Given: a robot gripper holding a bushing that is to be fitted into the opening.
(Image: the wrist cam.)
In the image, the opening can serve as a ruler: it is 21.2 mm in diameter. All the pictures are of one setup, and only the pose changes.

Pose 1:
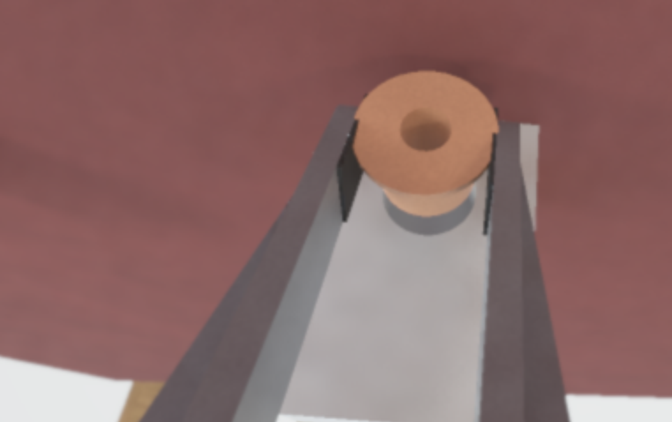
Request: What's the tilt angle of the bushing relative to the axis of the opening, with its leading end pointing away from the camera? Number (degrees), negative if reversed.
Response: 0

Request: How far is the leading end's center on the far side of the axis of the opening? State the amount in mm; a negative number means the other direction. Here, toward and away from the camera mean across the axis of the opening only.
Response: 0

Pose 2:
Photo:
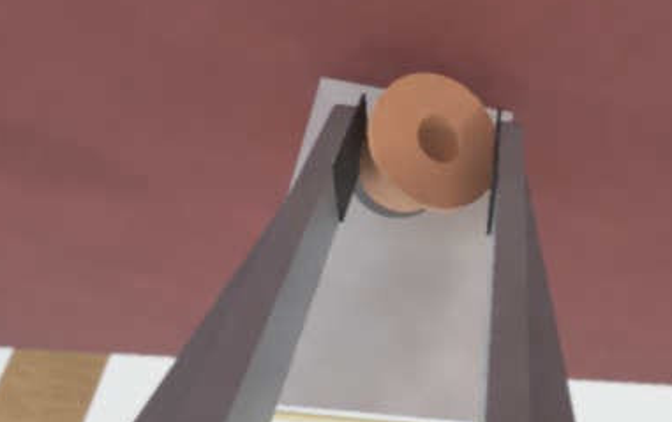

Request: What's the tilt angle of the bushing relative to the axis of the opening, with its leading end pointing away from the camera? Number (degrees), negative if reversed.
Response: 4

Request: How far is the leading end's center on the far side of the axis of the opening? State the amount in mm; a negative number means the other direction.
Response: 0

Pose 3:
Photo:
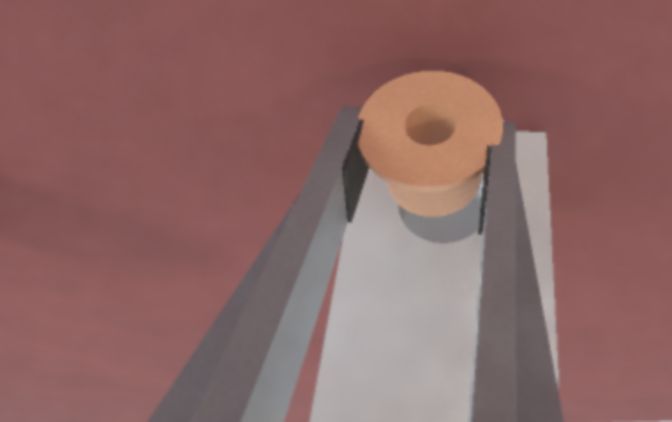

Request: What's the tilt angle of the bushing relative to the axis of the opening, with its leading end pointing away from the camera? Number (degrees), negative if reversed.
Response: -1

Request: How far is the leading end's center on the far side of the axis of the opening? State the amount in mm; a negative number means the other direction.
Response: 0

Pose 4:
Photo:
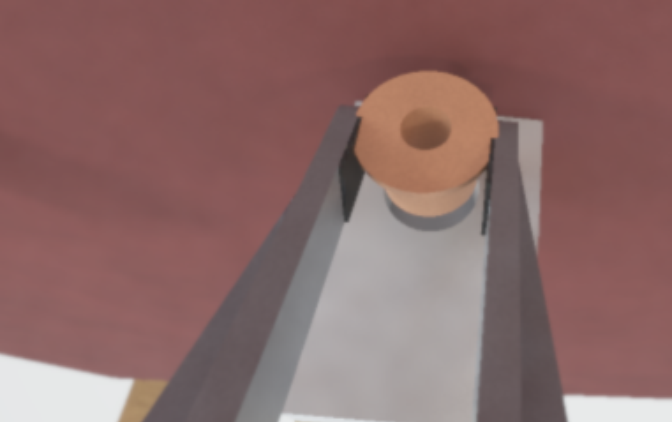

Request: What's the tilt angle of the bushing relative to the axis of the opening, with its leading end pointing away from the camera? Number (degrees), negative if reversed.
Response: -1

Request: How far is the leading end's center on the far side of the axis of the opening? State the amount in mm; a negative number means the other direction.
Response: 0

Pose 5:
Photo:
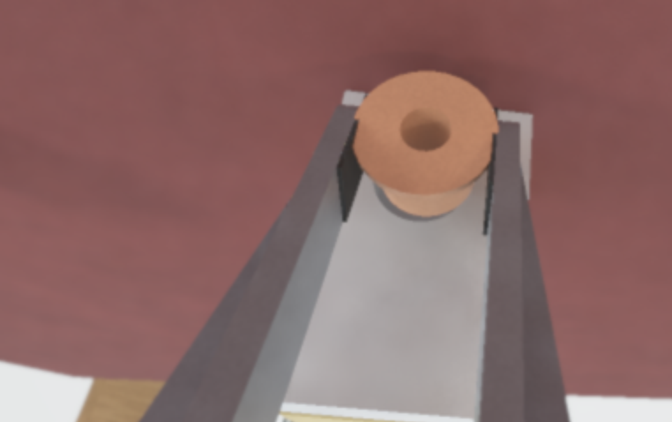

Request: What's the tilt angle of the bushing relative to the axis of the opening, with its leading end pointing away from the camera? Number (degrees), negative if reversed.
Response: 0

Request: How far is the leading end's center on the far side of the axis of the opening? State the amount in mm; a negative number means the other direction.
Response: -2

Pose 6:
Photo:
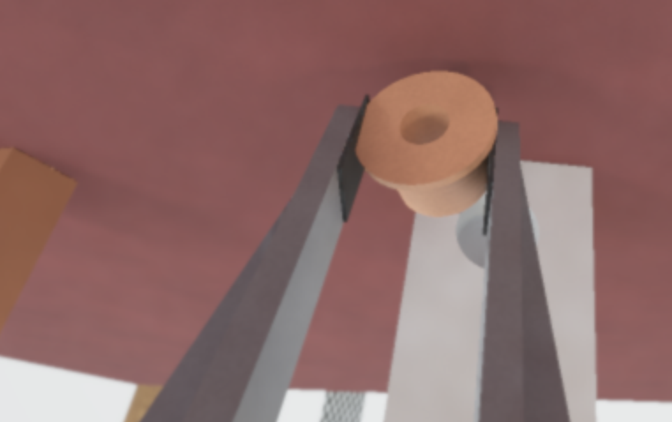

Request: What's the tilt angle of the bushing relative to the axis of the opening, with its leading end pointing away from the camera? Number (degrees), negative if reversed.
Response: -6

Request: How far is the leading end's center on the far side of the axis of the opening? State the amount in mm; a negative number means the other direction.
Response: 0

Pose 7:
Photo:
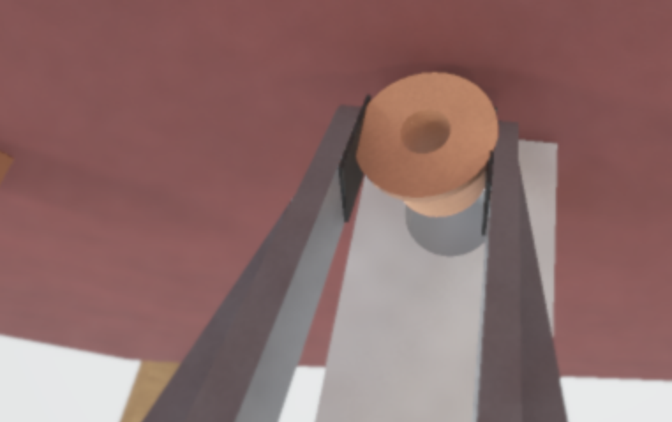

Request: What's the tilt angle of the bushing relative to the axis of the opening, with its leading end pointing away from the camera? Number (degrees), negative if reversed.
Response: -2

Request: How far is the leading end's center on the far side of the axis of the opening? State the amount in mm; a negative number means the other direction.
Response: 4

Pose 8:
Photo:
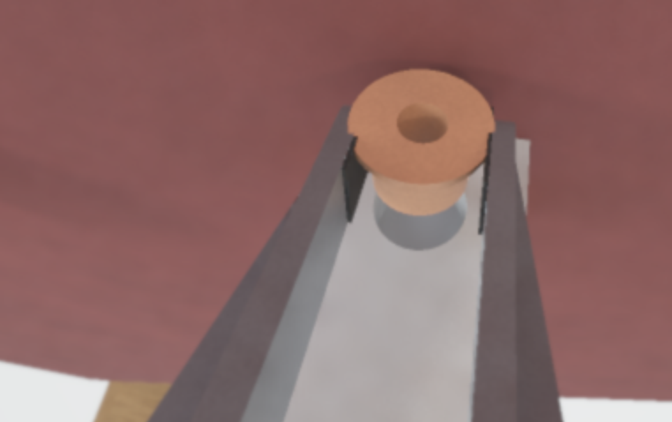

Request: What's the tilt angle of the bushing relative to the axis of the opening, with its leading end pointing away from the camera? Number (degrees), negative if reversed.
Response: -6

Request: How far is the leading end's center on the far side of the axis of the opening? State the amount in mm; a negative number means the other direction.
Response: 2
